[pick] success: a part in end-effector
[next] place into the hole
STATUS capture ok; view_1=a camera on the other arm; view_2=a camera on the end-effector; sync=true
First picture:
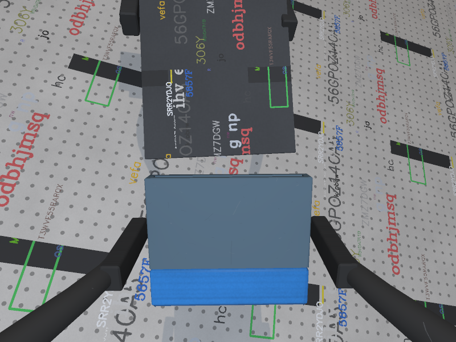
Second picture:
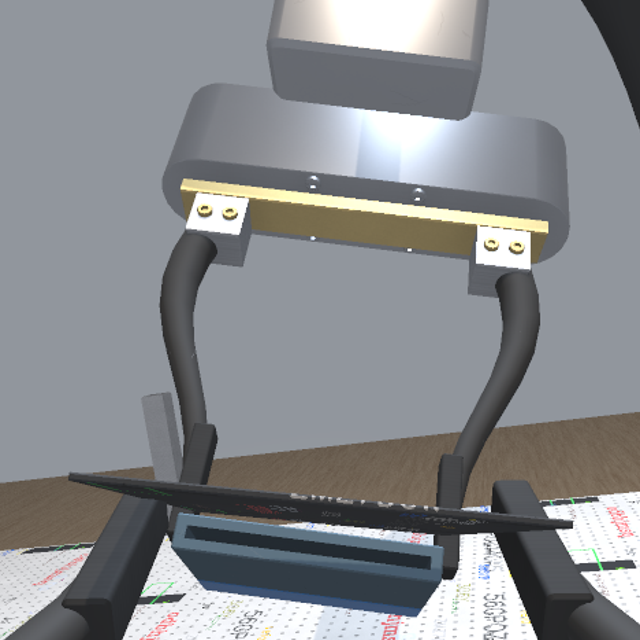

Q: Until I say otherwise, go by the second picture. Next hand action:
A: Swing the part's back end 14° up in the image, pivoting on its leading end. Turn it 2° clockwise, as seen from its back end. Move the part 3 mm left and 4 mm down in the image. Then slide it straight in.
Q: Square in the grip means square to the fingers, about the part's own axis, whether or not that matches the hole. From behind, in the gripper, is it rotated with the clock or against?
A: with
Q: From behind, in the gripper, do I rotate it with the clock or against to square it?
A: against
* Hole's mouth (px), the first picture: (228, 175)
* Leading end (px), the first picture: (221, 155)
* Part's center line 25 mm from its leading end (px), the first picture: (217, 87)
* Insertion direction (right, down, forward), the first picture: [0.01, 0.98, 0.19]
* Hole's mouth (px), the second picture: (307, 547)
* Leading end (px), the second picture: (321, 521)
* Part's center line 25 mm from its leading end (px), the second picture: (322, 518)
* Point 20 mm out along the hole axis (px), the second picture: (305, 523)
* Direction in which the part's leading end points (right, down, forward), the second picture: [-0.04, 0.17, 0.98]
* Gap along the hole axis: 8 mm
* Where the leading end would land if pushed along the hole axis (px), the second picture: (322, 531)
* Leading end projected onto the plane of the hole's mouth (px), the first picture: (221, 177)
